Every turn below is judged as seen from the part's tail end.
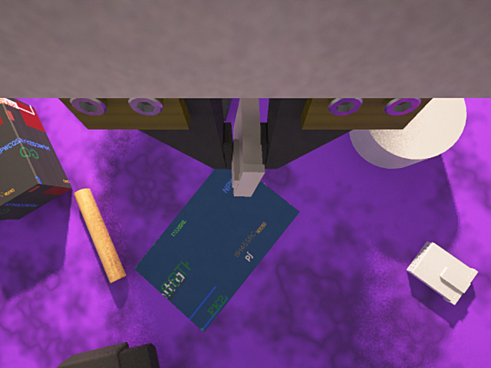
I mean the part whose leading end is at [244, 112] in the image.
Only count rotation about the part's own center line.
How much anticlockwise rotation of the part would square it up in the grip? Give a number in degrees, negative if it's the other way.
9
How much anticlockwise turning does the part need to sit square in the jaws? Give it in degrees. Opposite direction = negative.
9
